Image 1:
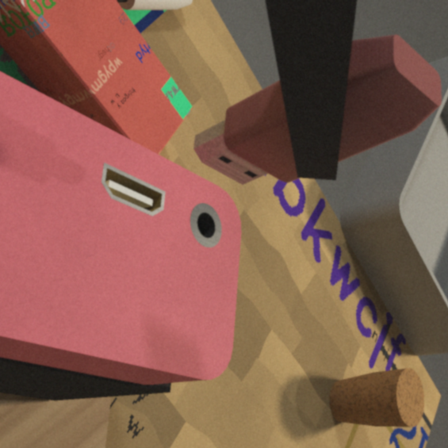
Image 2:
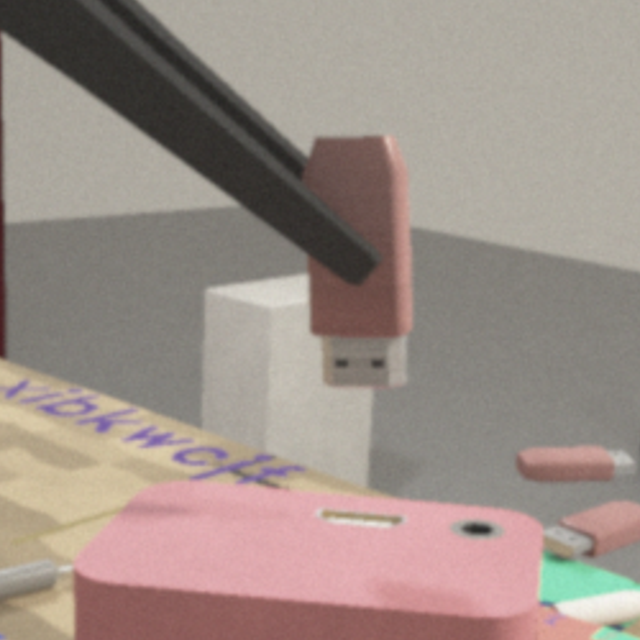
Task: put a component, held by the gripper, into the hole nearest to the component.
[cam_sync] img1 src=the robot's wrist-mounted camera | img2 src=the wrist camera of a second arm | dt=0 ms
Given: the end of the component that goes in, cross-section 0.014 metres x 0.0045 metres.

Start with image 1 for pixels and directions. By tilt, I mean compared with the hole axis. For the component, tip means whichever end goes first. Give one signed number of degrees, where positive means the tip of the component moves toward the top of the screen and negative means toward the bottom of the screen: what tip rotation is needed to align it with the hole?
6
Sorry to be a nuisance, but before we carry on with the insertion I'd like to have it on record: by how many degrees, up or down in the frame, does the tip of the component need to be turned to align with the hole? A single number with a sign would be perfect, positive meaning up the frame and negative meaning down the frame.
+6°
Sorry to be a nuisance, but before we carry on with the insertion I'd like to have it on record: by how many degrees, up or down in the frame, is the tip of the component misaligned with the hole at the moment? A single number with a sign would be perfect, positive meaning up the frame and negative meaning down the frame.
-6°
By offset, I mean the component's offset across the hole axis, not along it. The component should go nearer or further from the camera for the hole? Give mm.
Further, 0.6 mm.
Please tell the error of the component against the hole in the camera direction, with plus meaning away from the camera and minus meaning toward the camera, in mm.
-0.6 mm
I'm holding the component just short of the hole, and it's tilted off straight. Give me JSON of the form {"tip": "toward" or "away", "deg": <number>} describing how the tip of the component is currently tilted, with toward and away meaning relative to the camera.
{"tip": "away", "deg": 3}
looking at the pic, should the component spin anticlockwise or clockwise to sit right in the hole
anticlockwise
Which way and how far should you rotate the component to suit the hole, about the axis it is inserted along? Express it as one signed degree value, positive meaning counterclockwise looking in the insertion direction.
+4°
